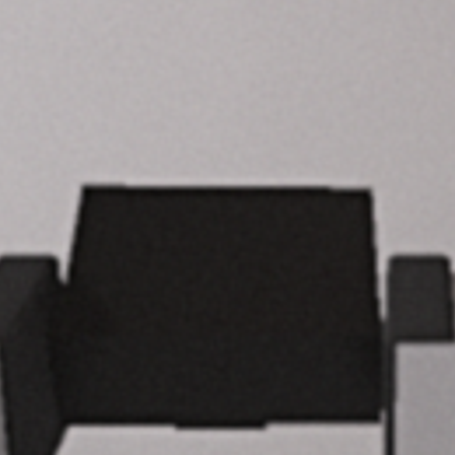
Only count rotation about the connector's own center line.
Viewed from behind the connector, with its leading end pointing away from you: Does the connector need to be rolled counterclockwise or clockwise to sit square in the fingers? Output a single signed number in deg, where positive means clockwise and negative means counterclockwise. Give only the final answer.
-5

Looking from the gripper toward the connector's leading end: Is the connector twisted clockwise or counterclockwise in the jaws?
clockwise

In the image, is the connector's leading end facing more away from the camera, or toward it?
away
